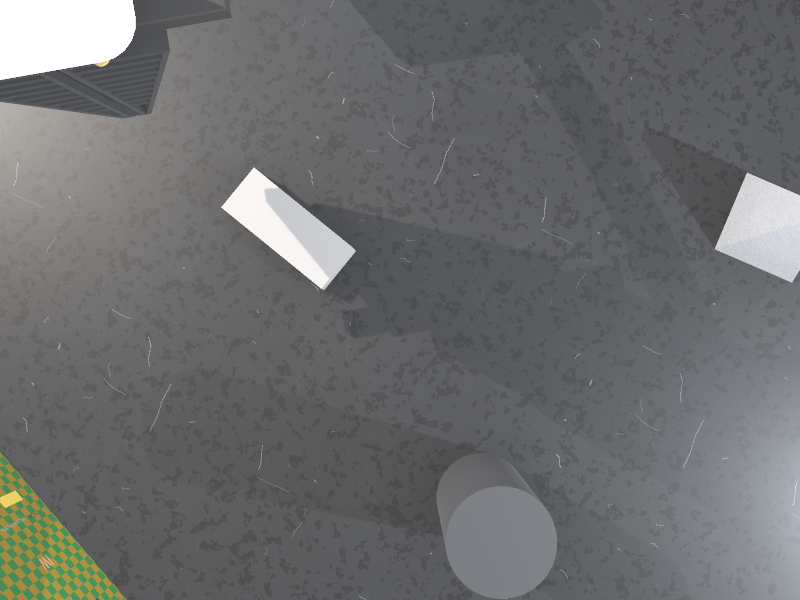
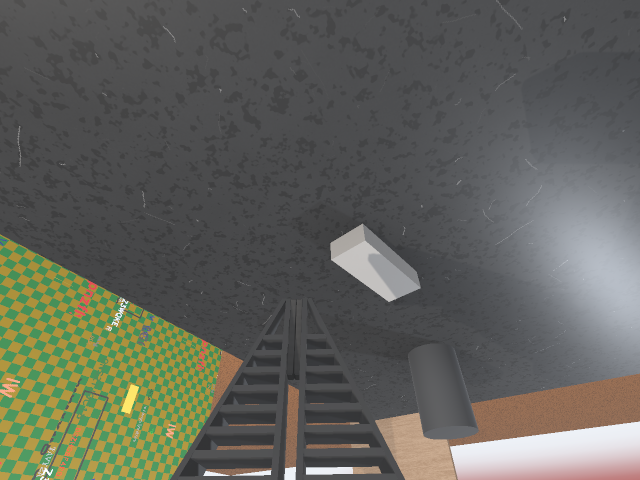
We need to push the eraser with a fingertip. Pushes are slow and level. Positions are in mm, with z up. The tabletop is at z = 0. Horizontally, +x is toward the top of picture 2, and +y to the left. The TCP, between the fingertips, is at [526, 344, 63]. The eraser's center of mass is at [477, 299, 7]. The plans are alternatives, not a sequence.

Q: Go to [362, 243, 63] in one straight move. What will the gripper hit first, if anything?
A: Nothing

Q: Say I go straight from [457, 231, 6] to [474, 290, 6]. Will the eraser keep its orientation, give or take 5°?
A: No

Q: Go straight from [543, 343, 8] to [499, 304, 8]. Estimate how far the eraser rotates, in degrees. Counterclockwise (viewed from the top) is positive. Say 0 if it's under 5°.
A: -10

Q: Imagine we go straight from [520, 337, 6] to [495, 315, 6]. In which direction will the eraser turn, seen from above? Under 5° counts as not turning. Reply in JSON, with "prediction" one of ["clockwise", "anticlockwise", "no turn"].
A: {"prediction": "no turn"}

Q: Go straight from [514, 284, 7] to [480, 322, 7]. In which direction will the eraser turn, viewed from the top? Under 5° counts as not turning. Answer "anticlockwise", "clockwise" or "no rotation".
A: anticlockwise

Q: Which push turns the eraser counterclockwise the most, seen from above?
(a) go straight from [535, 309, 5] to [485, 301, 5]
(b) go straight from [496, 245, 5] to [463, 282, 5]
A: (a)

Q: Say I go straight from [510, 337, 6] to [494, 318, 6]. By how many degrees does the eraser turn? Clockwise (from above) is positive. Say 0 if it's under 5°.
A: 0

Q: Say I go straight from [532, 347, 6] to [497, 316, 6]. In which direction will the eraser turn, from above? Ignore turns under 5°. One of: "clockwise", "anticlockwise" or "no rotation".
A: no rotation

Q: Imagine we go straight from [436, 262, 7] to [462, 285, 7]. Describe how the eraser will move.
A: It slides along with almost no turn.
